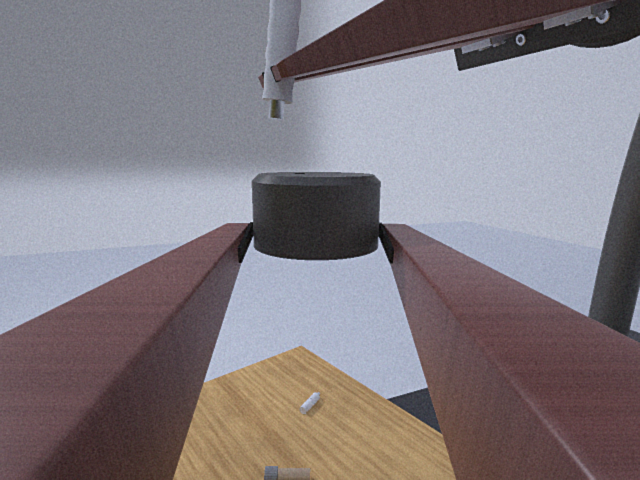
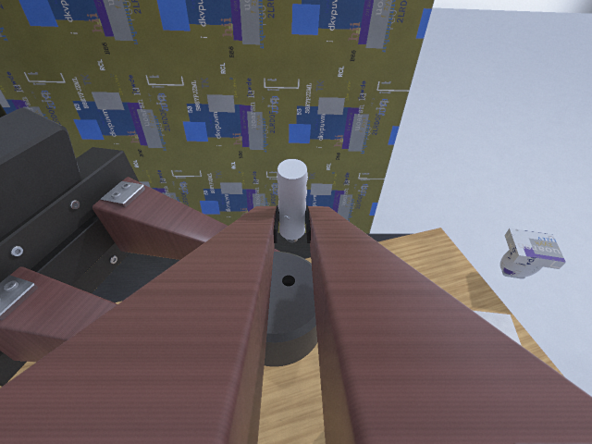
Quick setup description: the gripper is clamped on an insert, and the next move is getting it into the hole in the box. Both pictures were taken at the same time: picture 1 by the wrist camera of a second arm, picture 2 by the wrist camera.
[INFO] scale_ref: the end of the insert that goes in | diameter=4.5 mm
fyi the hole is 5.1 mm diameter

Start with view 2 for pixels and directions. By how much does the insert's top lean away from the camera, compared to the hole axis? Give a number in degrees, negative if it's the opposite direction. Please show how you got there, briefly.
Lower end at (292, 237)
30 mm back along its center line: (292, 178)
If it were straight, that would be at (295, 172)
The difference has a component of 6.3 px nearer to the camera
At about 2.06 px/mm, that's 6.3 / 2.06 = 3.1 mm
Its top leans asin(3.1 / 30) = 6° that way, so its lower end points further from the camera
So: -6
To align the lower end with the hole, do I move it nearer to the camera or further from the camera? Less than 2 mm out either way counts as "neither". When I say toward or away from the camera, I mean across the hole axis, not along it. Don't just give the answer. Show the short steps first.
View 2: lower end at (292, 237), hole at (288, 280)
View 1: lower end at (275, 118), hole at (299, 173)
Let g be the gap along the axis, d the offset away from view 2's camera, and s the offset to the right in view 2
s ≈ 0.6 mm
In view 2 it looks 15.5 mm out along the axis: 0.57 g + 0.82 d = 15.5
In view 1 it looks 16.5 mm out along the axis: 1.0 g - 0.01 d + 0.04 s = 16.5
Solving: g = 16.5 mm, d = 7.4 mm
So: nearer
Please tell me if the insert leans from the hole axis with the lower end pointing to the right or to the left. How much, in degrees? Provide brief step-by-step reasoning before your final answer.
Lower end at (292, 237)
30 mm back along its center line: (292, 178)
If it were straight, that would be at (295, 172)
The difference has a component of 2.7 px to the left
At about 3.31 px/mm, that's 2.7 / 3.31 = 0.8 mm
Its top leans asin(0.8 / 30) = 2° that way, so its lower end points to the right
So: 2 deg right
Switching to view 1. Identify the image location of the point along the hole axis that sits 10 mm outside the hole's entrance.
(299, 141)
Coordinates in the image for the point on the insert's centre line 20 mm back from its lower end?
(281, 48)
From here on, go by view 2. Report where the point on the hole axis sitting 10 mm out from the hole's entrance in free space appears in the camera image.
(289, 264)
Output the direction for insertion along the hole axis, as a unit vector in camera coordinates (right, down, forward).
[-0.04, 0.70, 0.71]
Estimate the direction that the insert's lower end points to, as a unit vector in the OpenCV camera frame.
[-0.01, 0.62, 0.78]
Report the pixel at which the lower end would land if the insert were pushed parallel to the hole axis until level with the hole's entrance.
(290, 265)
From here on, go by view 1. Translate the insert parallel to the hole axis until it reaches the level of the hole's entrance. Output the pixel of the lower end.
(276, 173)
